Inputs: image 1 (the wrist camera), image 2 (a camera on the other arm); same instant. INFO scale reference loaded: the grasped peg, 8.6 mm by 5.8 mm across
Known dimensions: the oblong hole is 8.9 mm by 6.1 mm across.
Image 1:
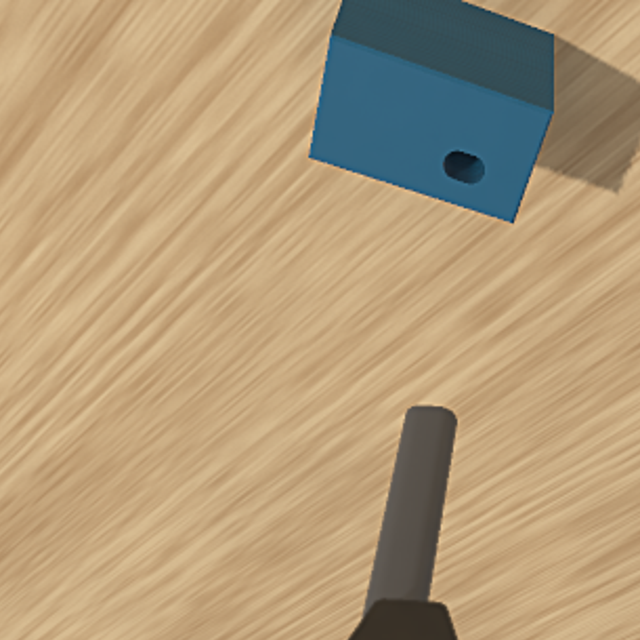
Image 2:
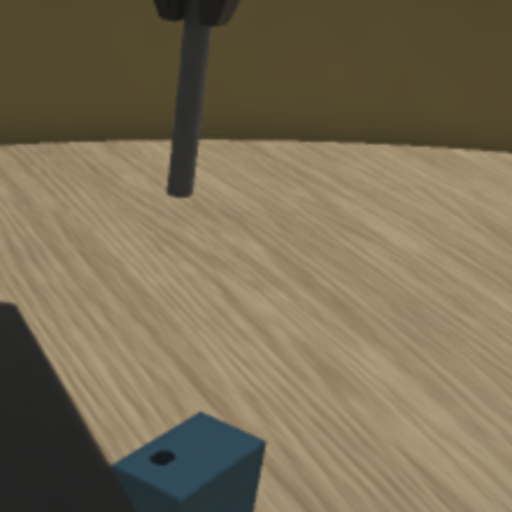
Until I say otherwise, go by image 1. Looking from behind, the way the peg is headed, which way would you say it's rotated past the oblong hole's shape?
Counterclockwise.
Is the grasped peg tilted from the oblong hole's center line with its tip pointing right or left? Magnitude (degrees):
3° right
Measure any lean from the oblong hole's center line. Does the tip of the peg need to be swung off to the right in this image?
No.
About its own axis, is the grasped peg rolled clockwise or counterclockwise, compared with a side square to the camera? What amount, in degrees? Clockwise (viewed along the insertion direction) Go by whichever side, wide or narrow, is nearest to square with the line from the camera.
8° counterclockwise
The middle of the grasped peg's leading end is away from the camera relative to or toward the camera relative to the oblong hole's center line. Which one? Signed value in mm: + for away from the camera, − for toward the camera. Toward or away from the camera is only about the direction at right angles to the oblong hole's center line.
3.3
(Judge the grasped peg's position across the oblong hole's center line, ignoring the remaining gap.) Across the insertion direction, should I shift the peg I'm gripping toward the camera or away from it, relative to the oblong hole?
I should shift it toward the camera.
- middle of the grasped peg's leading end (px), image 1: (431, 419)
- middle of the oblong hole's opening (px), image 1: (464, 167)
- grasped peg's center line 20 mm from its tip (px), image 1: (415, 505)
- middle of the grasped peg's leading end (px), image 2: (179, 193)
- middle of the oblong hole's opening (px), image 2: (162, 457)
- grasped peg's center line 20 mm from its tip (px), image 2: (187, 117)
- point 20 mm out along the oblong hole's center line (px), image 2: (169, 396)
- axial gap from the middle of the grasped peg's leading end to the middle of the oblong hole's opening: 77.9 mm
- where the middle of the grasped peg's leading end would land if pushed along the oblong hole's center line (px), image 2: (153, 453)
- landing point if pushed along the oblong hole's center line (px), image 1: (458, 182)
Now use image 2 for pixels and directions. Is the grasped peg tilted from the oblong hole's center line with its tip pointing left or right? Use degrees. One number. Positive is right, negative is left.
-1
